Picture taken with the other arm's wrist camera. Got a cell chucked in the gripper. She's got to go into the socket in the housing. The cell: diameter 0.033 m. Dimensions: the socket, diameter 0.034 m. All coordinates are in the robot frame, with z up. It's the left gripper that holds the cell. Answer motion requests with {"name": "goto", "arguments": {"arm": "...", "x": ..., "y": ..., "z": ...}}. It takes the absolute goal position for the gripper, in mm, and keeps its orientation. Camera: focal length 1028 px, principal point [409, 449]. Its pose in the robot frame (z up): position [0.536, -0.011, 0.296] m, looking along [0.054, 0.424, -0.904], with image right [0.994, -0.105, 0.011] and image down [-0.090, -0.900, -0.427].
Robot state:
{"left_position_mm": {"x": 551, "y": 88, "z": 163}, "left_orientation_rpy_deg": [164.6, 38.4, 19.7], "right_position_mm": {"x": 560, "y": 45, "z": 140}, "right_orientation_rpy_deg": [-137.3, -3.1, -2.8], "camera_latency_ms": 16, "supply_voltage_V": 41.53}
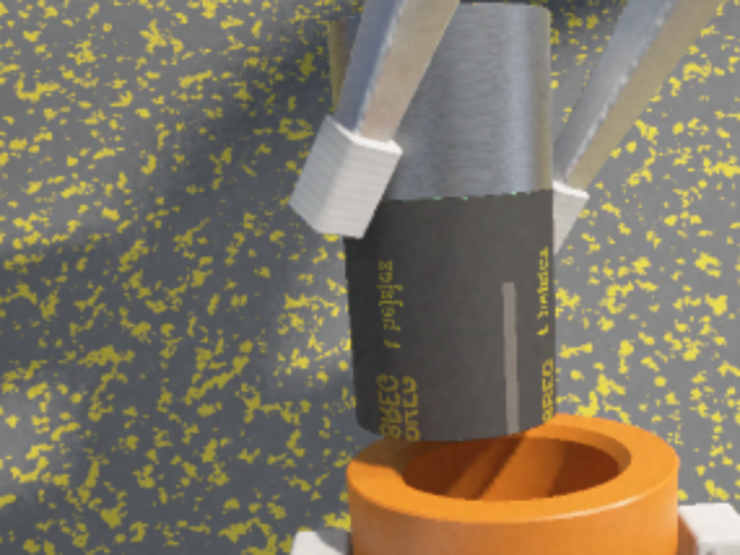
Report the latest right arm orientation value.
[-137.3, -3.1, -2.8]
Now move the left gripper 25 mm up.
{"name": "goto", "arguments": {"arm": "left", "x": 551, "y": 88, "z": 188}}
